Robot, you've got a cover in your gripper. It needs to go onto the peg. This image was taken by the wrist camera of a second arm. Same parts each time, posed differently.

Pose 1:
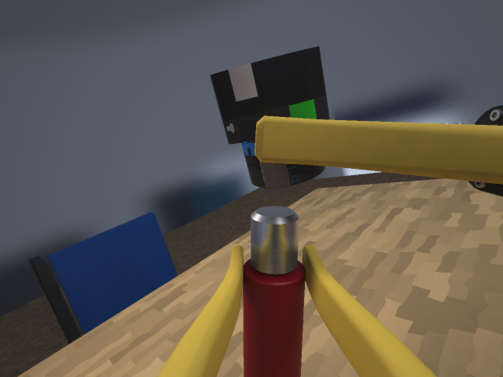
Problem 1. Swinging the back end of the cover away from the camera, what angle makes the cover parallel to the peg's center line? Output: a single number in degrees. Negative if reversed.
8.6
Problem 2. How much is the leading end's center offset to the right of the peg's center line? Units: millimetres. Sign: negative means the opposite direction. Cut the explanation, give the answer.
4.3
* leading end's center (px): (287, 173)
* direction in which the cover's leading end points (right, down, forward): [0.24, 0.91, 0.33]

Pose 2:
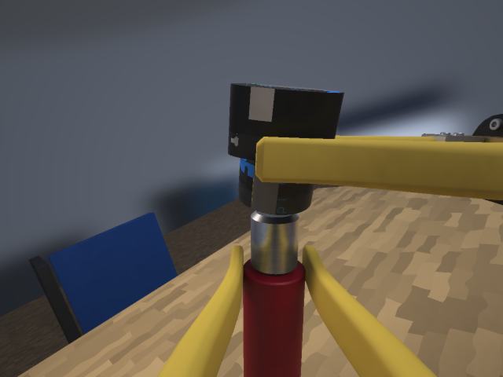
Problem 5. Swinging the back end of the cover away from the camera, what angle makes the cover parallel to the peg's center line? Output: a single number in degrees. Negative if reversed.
12.1
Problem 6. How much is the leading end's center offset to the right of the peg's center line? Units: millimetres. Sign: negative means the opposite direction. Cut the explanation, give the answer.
-0.3
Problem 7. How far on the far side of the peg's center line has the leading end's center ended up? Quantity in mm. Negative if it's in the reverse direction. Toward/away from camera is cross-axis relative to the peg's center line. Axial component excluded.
-0.1
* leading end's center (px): (274, 196)
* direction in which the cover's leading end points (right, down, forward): [-0.07, 0.90, 0.42]

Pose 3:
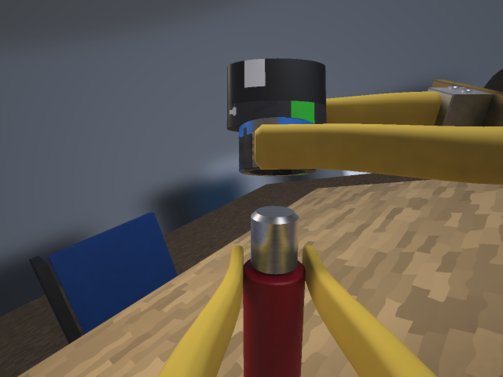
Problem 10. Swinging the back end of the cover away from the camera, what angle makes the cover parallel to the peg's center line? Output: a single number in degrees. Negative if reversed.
-16.1
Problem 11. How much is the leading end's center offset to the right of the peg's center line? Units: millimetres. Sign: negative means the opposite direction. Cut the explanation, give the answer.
0.5
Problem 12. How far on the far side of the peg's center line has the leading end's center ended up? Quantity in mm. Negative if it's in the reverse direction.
-2.4
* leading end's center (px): (277, 172)
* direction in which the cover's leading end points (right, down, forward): [0.00, 1.00, -0.06]

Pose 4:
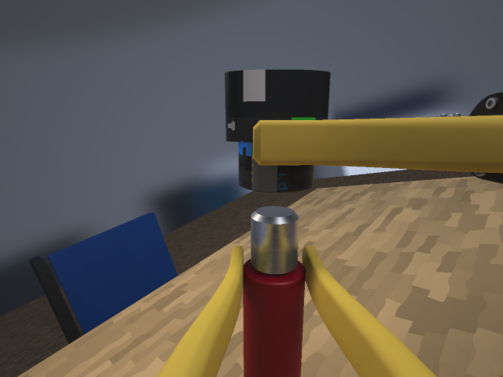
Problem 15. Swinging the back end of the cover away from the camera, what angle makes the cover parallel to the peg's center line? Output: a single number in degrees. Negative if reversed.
0.0
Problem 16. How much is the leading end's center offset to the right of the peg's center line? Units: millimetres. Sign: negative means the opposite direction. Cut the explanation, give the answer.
0.0
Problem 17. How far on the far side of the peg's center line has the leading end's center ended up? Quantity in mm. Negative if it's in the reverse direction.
0.0
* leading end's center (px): (275, 184)
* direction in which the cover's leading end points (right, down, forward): [0.00, 0.98, 0.22]

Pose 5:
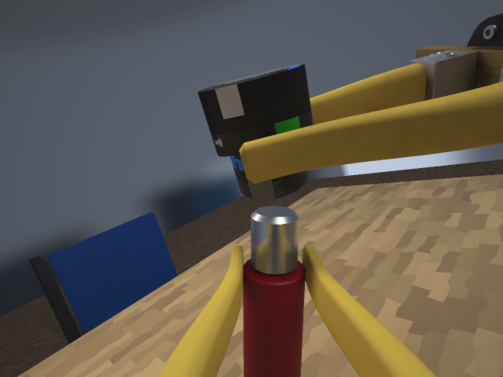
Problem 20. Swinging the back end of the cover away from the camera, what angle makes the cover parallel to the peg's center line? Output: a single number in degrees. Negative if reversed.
16.6
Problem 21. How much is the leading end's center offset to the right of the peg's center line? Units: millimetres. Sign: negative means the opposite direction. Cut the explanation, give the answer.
-0.6
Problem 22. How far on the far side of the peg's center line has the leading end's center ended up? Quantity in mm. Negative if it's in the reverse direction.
5.3
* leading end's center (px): (273, 181)
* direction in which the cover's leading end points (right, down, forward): [0.24, 0.86, 0.46]
